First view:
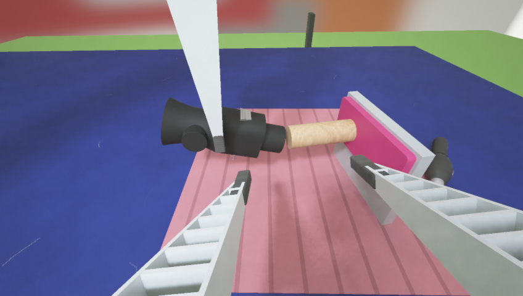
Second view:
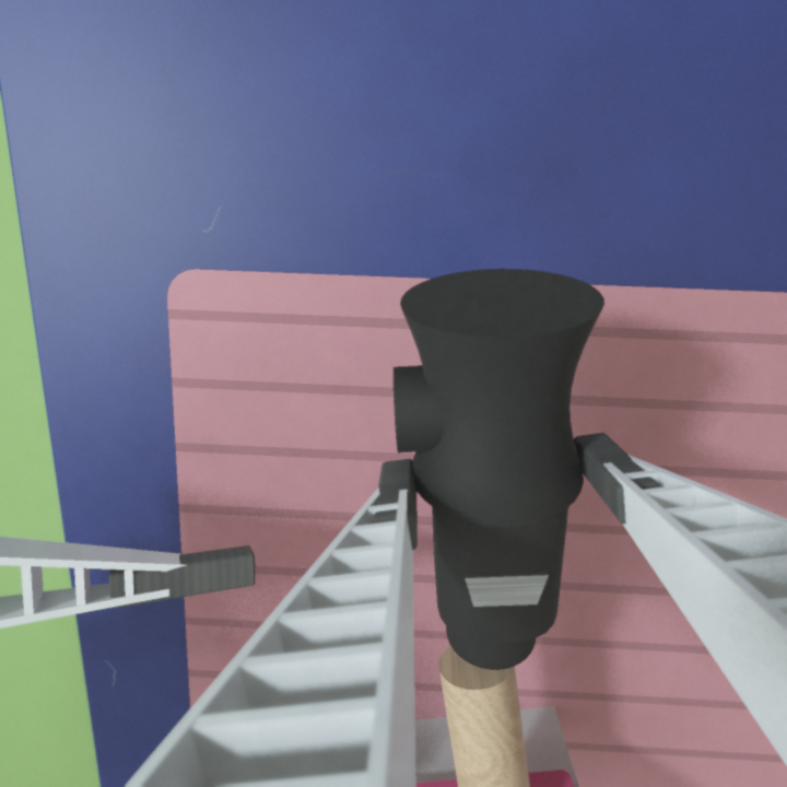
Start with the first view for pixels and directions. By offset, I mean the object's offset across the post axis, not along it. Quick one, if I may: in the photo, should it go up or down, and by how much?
Up, 1.2 mm
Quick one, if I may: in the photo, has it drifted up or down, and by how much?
Down, 1.2 mm
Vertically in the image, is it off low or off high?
Low
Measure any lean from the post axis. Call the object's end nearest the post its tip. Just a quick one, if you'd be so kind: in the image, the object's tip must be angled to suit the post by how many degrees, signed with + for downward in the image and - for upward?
-15°
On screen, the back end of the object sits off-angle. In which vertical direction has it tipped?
Up
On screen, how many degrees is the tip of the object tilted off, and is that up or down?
15°, down
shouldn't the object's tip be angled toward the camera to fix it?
yes
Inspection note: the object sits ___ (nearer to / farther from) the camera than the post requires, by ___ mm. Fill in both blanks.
Farther from, 8.0 mm
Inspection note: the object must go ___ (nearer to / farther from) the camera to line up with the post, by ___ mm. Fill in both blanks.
Nearer to, 8.0 mm
